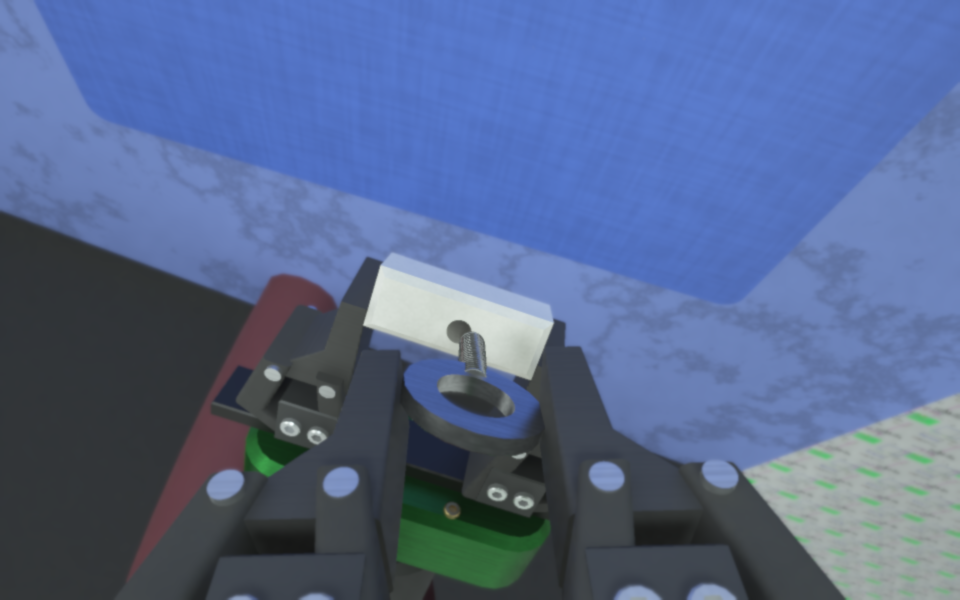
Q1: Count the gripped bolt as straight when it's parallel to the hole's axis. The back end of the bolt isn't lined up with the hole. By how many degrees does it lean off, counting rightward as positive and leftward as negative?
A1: +3.6°
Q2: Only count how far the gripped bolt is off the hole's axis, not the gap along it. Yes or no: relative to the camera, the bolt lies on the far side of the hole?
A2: No
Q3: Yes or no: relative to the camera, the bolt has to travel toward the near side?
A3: No
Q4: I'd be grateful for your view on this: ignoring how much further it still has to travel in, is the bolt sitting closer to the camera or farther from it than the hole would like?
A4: closer
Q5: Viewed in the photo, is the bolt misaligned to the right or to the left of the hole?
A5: Right
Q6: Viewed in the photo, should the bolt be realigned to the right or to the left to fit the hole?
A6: Left
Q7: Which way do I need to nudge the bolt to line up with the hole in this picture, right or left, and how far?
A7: Left, 3 mm
